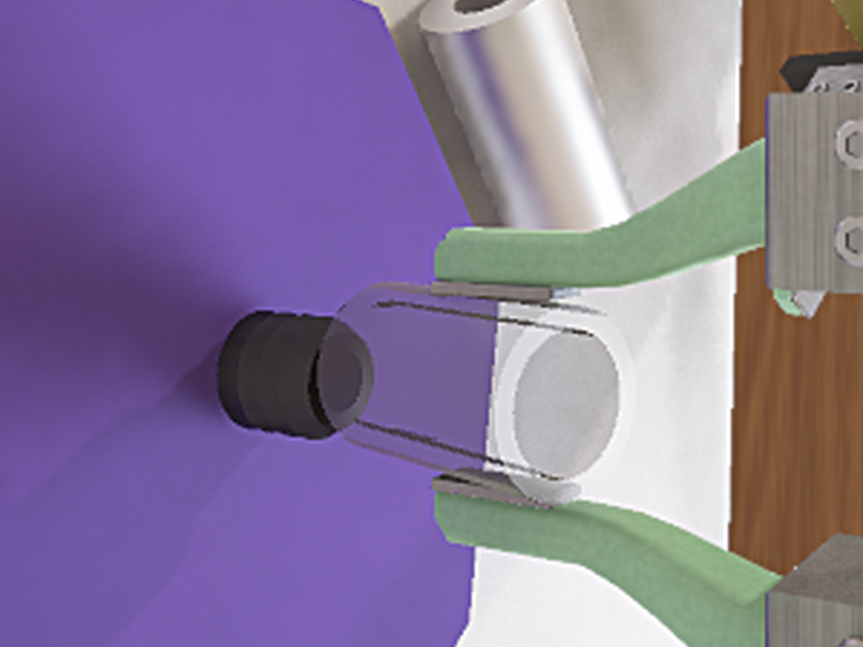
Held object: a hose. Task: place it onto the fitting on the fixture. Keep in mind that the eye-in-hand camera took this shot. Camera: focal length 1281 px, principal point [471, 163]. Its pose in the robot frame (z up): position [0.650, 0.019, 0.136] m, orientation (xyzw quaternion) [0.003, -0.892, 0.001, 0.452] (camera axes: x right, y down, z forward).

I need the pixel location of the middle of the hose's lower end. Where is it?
[386, 364]
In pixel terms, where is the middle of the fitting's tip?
[342, 380]
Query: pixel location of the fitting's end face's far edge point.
[373, 384]
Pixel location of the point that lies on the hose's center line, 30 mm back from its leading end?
[565, 403]
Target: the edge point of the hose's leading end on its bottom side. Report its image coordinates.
[372, 449]
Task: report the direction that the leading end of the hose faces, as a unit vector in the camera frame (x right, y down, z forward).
[-0.65, -0.01, 0.76]
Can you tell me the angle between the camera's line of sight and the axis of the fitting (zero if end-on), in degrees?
48.7 deg
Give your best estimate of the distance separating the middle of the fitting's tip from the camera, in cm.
15.4 cm
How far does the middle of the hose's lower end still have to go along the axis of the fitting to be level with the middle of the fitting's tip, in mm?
3.8 mm
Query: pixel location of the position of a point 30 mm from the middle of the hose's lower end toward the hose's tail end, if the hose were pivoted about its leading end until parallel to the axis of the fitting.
[606, 391]
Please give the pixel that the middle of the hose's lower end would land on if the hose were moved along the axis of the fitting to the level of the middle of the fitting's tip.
[362, 362]
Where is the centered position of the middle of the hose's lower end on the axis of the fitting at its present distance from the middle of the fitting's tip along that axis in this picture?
[366, 383]
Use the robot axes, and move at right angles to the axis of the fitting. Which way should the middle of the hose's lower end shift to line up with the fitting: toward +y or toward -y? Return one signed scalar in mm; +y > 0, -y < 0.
1.7
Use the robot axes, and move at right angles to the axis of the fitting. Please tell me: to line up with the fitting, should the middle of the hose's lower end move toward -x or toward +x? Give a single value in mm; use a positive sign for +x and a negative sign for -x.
3.6
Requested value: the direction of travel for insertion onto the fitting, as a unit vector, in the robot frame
[0.00, 0.00, -1.00]
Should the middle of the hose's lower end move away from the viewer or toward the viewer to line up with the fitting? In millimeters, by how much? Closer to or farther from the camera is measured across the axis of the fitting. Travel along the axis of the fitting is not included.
Toward, 3.2 mm
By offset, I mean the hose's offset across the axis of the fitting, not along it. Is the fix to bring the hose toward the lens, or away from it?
Toward the lens, 3.2 mm.
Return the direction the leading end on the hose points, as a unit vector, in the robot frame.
[-0.23, -0.01, -0.97]
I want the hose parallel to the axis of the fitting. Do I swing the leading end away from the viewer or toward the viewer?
Toward
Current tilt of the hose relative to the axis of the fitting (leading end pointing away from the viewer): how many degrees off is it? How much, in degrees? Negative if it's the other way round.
13.0
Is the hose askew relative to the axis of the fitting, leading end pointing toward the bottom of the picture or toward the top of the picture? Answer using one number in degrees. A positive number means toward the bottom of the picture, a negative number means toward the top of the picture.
-3.4
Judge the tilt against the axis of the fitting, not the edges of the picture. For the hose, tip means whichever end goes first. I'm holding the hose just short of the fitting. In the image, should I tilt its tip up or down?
Down
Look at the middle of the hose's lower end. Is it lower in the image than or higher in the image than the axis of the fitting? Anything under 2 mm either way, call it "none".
Higher
